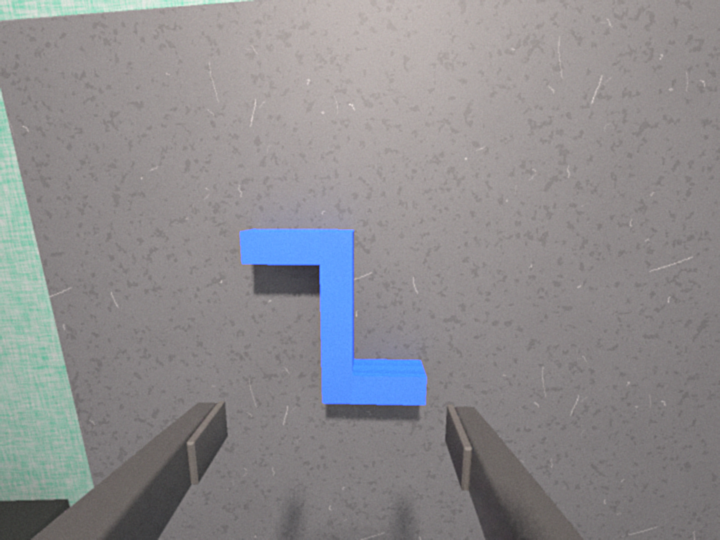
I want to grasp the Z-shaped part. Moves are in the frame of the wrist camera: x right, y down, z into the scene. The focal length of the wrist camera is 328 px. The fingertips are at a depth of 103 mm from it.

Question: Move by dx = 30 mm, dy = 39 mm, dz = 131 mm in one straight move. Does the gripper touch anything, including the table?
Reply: Yes.

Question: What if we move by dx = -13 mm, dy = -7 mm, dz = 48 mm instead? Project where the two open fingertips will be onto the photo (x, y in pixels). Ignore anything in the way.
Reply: [240, 356] and [389, 358]

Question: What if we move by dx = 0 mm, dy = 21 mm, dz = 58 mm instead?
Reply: [274, 408] and [414, 410]

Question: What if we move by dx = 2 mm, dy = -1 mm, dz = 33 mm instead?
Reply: [263, 380] and [429, 382]

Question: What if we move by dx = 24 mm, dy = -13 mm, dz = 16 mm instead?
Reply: [311, 361] and [500, 364]
